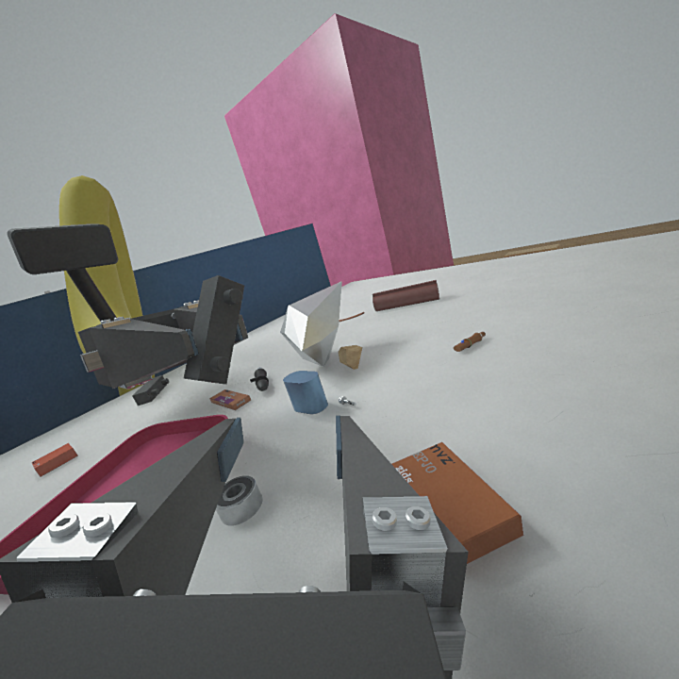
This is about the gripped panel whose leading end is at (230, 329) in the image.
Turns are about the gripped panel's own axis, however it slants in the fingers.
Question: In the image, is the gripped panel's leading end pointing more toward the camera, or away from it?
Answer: Toward
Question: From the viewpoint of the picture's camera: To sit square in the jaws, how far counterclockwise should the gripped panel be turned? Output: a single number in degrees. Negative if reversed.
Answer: +29
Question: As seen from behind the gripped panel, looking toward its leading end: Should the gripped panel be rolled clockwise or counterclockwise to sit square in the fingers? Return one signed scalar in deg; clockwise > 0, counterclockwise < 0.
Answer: +29
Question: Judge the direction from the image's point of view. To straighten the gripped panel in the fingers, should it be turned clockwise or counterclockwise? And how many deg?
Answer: 29° counterclockwise
